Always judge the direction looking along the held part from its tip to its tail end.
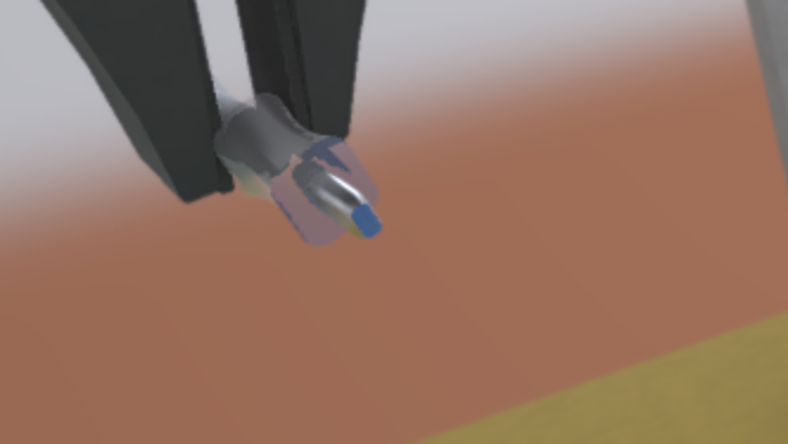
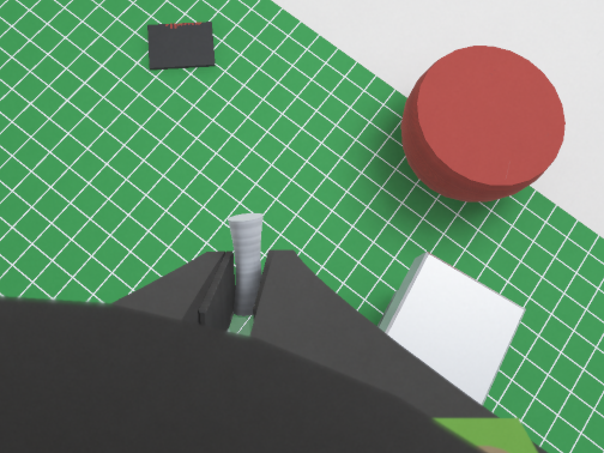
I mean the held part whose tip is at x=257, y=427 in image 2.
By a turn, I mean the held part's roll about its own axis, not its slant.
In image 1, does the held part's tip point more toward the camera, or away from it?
toward

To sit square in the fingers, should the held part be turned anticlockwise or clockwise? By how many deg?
clockwise, 18 degrees

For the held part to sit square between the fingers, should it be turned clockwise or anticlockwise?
clockwise
